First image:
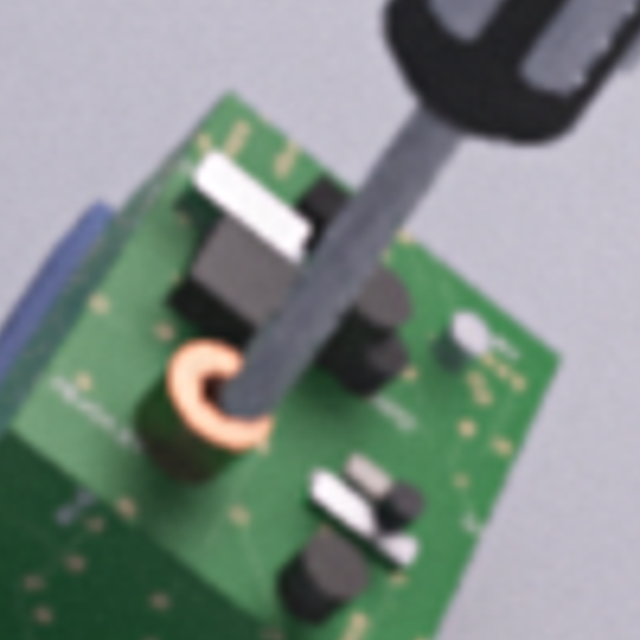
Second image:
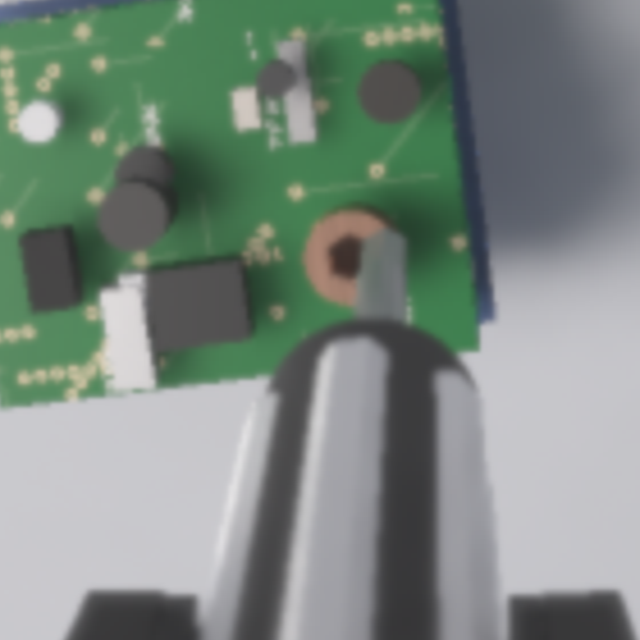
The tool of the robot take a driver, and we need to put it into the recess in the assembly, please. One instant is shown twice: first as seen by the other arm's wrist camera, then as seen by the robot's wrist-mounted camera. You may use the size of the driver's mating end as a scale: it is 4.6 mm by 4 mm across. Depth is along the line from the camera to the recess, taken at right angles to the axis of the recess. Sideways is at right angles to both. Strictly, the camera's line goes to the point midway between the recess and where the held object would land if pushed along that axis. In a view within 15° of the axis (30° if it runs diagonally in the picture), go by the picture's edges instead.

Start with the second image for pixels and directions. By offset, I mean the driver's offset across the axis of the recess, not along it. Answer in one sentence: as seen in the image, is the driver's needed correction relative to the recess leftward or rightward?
Its needed correction is leftward.
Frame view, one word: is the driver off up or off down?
up
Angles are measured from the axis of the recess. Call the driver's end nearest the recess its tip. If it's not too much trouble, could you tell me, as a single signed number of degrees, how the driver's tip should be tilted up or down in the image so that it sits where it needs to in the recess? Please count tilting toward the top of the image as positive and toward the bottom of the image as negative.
-8°
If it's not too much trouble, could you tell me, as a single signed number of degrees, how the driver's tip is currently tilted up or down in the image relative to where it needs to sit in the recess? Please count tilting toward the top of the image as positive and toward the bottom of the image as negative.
+8°
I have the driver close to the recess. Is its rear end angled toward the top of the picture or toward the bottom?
Bottom
